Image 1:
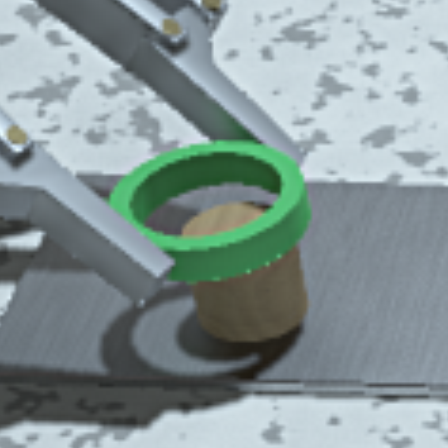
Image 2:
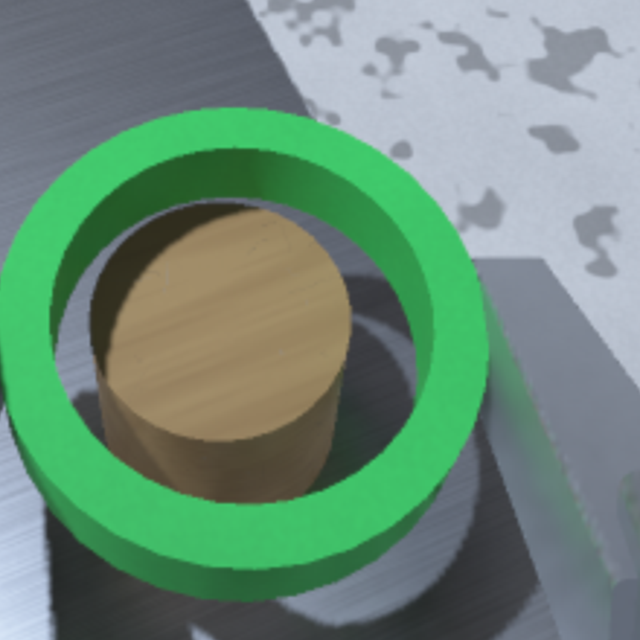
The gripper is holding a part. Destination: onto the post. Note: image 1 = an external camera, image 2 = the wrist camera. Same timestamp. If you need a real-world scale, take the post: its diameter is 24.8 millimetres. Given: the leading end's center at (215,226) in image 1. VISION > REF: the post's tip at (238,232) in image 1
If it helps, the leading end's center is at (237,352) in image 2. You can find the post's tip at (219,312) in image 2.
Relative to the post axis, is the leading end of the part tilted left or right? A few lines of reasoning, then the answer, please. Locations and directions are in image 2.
Leading end at (237,352)
10 mm back along its center line: (243,301)
If it were straight, that would be at (238,298)
The difference has a component of 4.9 px right
At about 11.75 px/mm, that's 4.9 / 11.75 = 0.4 mm
Its tail end leans asin(0.4 / 10) = 2° that way, so its leading end points left
Answer: left

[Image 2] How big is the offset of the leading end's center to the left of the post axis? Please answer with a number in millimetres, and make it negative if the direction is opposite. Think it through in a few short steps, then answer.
Leading end at (237,352), post at (219,312)
Gap along the axis ≈ 1.2 mm
Pushed straight on, it lands at (237,359)
Its miss has a component of 17.9 px right
Scale that way ≈ 10.72 px/mm
Offset = 17.9 / 10.72 = 1.7 mm
Answer: -1.7

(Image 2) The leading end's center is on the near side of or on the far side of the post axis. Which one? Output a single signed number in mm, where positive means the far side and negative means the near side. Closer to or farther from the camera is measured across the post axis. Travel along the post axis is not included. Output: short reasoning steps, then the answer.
Image 2: leading end at (237,352), post at (219,312)
Image 1: leading end at (215,226), post at (238,232)
Let g be the gap along the axis, d the offset away from image 2's camera, and s the offset to the right in image 2
s ≈ 1.7 mm
In image 2 it looks -3.5 mm out along the axis: 0.48 g + 0.88 d - 0.01 s = -3.5
In image 1 it looks 2.1 mm out along the axis: 0.84 g - 0.37 d - 0.41 s = 2.1
Solving: g = 1.3 mm, d = -4.7 mm
Answer: -4.7
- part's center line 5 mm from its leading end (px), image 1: (210,208)
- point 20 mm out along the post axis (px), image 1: (223,156)
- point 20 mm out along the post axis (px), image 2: (220,193)
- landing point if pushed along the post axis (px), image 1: (216,230)

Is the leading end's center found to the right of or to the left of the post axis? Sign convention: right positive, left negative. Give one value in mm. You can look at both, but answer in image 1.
-4.6
